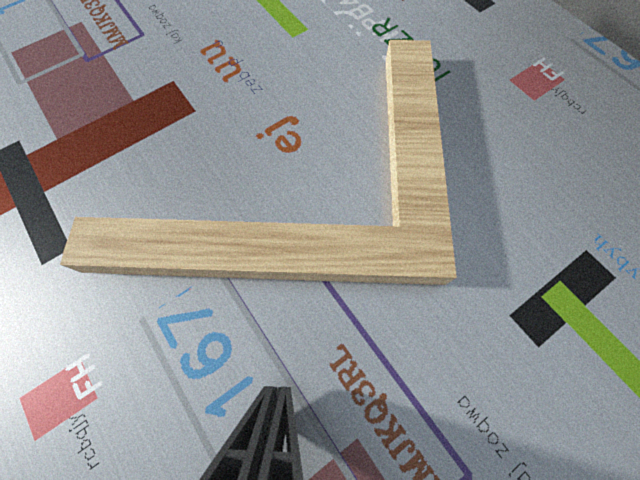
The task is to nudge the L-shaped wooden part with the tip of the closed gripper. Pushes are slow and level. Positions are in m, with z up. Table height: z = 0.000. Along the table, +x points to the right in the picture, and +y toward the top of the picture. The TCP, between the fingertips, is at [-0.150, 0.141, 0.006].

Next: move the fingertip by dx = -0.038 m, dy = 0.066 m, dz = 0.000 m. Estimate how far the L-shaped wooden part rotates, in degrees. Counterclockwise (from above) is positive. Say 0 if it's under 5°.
-17

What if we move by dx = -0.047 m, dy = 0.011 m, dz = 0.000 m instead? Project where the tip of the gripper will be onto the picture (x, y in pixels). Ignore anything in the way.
[142, 368]
